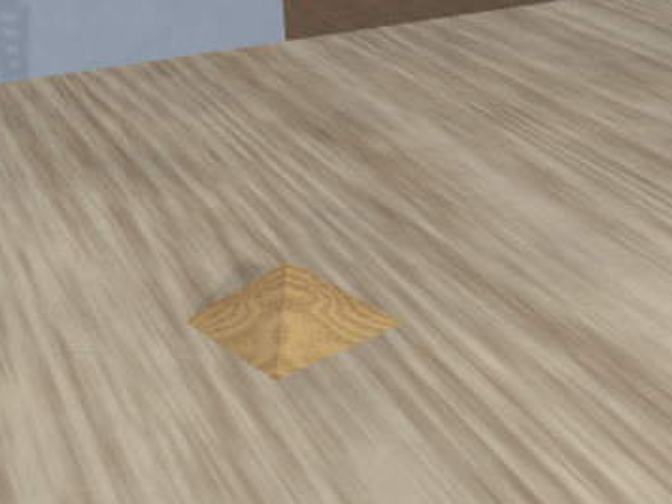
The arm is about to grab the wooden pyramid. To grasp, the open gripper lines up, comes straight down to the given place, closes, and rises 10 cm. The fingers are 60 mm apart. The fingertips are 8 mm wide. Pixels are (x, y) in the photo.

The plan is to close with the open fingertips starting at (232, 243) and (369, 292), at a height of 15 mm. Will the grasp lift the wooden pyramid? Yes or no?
No
